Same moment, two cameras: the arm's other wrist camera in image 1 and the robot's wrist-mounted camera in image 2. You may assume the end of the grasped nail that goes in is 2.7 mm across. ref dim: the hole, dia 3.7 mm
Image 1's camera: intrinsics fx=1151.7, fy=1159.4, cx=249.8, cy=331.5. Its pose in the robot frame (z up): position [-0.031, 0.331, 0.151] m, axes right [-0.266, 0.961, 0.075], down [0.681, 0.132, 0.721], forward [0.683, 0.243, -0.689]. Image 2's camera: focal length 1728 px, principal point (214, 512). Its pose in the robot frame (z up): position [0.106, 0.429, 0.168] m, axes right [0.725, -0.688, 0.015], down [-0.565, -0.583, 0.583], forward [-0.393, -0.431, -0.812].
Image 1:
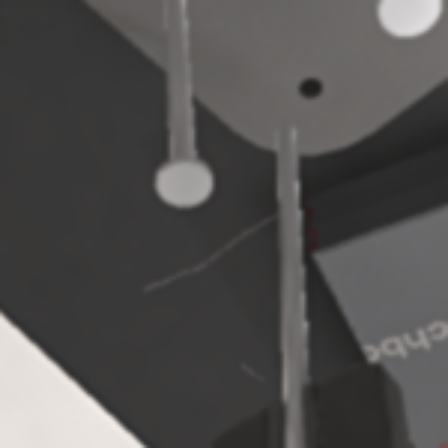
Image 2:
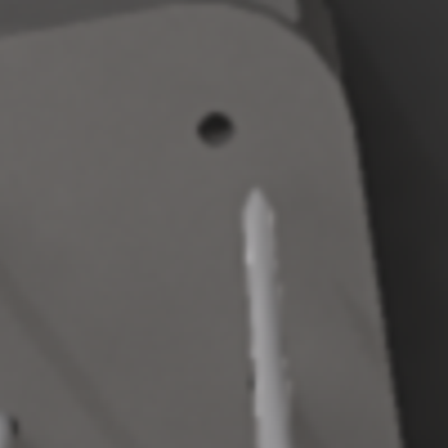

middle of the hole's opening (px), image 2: (216, 129)
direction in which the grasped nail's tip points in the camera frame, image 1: [0.00, -0.65, 0.76]
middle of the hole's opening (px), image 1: (310, 88)
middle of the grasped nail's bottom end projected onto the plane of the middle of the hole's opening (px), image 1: (280, 87)
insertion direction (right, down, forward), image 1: [-0.08, -0.72, 0.69]
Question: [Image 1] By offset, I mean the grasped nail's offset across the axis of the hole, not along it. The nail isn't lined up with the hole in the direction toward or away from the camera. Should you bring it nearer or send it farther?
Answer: Farther
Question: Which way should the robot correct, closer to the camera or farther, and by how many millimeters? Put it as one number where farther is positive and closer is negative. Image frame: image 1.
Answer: +1.2 mm
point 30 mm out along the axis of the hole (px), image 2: (221, 271)
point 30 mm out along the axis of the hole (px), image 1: (336, 219)
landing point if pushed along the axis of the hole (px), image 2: (253, 155)
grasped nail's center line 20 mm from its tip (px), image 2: (266, 313)
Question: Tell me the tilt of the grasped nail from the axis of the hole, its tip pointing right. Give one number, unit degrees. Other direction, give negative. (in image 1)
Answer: 3
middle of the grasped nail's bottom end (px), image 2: (256, 189)
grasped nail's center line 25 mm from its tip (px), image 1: (289, 217)
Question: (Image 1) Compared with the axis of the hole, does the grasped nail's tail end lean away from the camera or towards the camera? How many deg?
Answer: 7° towards
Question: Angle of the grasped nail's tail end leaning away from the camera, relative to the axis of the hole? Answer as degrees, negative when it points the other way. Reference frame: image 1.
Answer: -7
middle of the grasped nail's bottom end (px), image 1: (285, 118)
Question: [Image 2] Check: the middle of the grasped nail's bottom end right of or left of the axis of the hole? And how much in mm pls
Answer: 3.6 mm right
